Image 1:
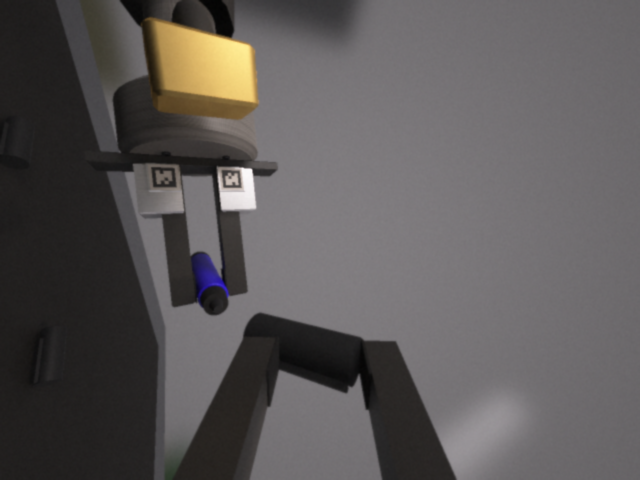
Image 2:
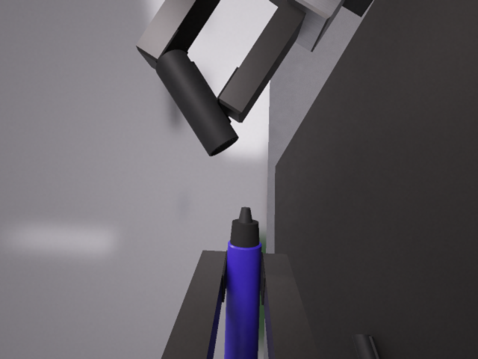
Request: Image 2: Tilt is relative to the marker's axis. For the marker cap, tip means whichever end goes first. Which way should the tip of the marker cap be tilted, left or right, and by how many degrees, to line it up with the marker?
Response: Left, 34 degrees
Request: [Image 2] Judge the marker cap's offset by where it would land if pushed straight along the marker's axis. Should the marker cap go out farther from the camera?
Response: No
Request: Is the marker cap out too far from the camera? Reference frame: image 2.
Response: Yes
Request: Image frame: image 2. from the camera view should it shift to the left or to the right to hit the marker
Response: to the right
